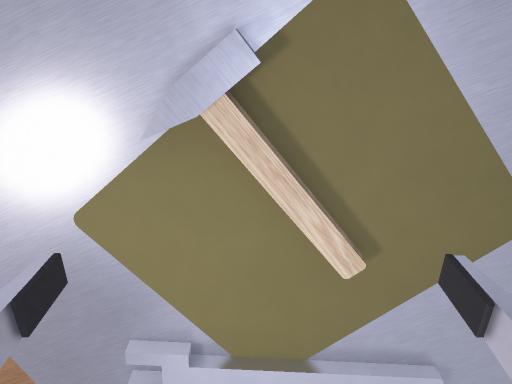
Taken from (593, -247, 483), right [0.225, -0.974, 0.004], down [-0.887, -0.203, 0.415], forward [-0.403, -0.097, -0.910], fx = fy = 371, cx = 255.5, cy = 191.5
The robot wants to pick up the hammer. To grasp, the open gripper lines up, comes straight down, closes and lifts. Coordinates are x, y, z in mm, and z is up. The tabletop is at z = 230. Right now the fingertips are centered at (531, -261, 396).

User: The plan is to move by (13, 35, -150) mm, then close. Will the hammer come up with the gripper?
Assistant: Yes.

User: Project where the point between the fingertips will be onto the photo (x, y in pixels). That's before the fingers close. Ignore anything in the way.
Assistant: (204, 98)

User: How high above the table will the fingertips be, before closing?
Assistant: 16 mm

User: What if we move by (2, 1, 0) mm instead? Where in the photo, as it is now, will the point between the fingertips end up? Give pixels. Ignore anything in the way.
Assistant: (252, 262)

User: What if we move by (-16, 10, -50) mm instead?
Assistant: (223, 222)

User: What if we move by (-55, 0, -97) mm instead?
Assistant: (232, 243)
